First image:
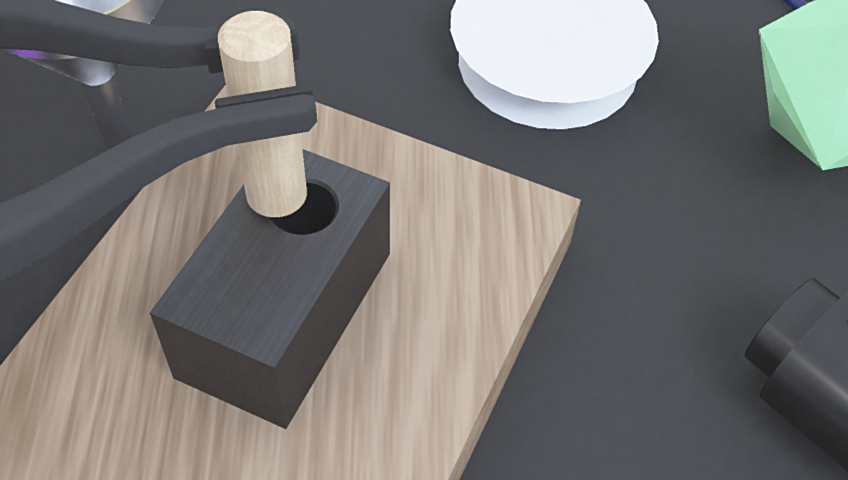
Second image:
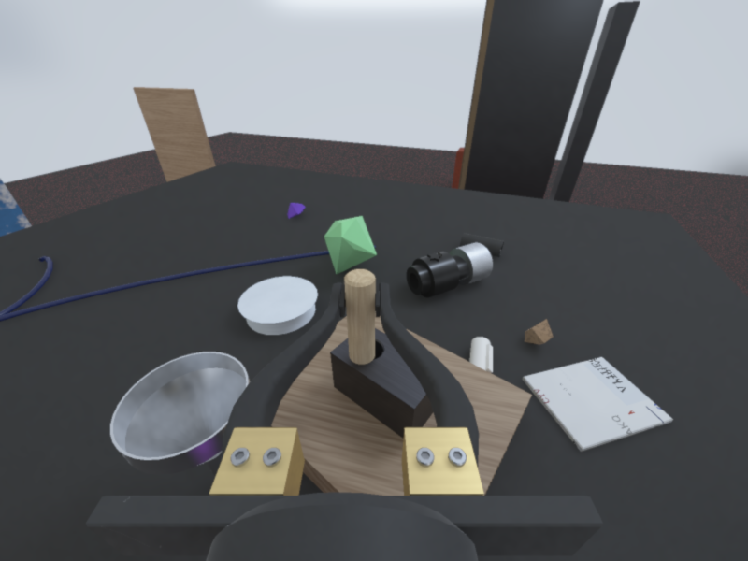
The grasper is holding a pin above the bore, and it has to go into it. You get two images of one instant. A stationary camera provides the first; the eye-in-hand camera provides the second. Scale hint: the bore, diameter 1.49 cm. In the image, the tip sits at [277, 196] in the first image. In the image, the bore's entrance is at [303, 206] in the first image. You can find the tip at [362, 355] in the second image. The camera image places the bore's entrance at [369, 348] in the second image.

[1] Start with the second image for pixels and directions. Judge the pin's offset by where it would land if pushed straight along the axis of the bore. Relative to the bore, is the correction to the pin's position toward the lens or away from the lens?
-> Away from the lens
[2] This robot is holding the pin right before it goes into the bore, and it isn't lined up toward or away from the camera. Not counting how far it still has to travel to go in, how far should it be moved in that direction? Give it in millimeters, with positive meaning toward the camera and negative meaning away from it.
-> -5.2 mm
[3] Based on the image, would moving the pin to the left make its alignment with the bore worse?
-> Yes
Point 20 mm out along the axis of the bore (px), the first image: [297, 148]
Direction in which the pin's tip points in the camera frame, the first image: [-0.03, 0.58, 0.81]
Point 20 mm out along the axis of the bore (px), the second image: [369, 320]
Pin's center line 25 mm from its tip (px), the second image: [361, 320]
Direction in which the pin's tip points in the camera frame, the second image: [0.00, 0.83, 0.56]
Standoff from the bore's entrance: 0.1 mm
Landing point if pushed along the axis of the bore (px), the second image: [362, 356]
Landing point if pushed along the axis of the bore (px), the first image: [277, 196]
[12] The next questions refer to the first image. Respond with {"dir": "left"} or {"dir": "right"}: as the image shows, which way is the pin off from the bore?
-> {"dir": "left"}
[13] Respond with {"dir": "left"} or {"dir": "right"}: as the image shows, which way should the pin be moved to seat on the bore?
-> {"dir": "right"}
